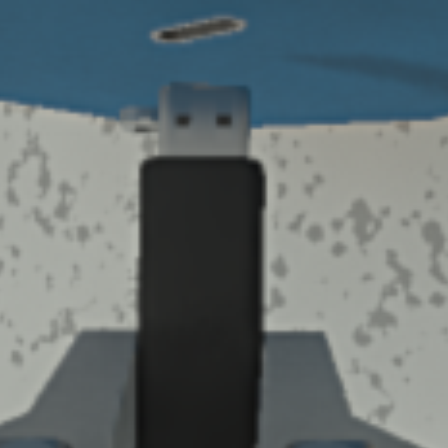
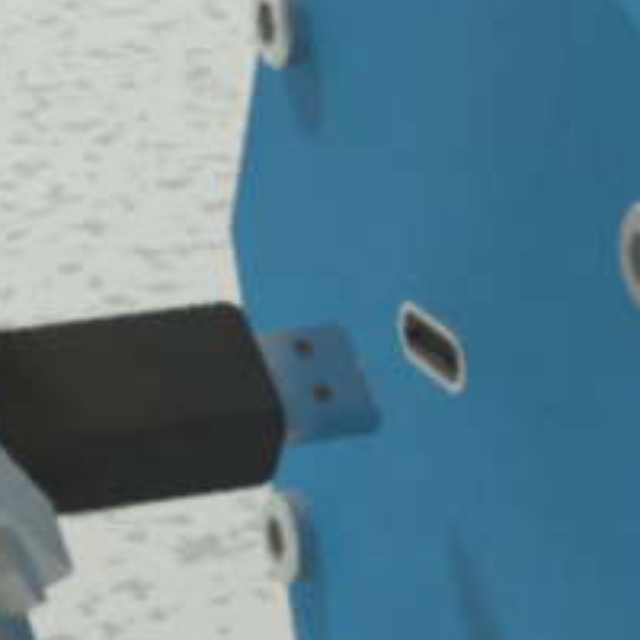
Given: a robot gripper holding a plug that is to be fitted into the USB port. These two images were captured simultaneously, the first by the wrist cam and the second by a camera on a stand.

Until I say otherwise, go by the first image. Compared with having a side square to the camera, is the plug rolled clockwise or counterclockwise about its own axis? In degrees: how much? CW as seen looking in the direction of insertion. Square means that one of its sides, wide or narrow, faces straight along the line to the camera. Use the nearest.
counterclockwise, 5°

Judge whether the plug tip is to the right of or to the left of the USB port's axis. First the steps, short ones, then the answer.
Leading end at (204, 87), USB port at (197, 30)
Gap along the axis ≈ 4.9 mm
Pushed straight in, it lands at (204, 34)
Its miss has a component of 7.0 px right
Scale that way ≈ 11.04 px/mm
Offset = 7.0 / 11.04 = 0.6 mm
=> right

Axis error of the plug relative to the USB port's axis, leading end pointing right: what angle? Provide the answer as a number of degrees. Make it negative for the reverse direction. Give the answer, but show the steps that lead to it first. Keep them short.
Leading end at (204, 87)
30 mm back along its center line: (200, 423)
If it were straight, that would be at (205, 423)
The difference has a component of 4.9 px left
At about 11.42 px/mm, that's 4.9 / 11.42 = 0.4 mm
Its back end leans asin(0.4 / 30) = 1° that way, so its leading end points right
=> +1

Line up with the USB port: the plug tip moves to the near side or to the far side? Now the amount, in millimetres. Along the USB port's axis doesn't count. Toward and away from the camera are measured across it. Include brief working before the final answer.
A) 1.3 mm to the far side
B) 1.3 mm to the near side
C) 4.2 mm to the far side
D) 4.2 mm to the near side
The first image: leading end at (204, 87), USB port at (197, 30)
The second image: leading end at (358, 377), USB port at (431, 346)
Let g be the gap along the axis, d the offset away from the first image's camera, and s the offset to the right in the first image
s ≈ 0.6 mm
In the first image it looks 5.1 mm out along the axis: 0.95 g + 0.31 d = 5.1
In the second image it looks 1.2 mm across the axis (down is positive): 0.55 d + 0.84 s = 1.2
Solving: g = 5.0 mm, d = 1.3 mm
=> B

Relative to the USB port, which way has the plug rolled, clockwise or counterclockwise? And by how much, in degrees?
clockwise, 30°
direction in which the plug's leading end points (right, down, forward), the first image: [0.00, -0.99, 0.12]
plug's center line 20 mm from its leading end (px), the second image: (53, 419)
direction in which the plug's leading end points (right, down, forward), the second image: [0.95, -0.07, 0.29]
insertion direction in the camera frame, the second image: [0.95, -0.08, 0.30]
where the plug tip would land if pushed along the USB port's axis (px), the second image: (430, 366)

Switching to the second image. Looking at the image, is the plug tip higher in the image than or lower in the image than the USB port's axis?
lower

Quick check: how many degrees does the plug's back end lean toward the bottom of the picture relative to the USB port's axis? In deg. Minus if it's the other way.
-1
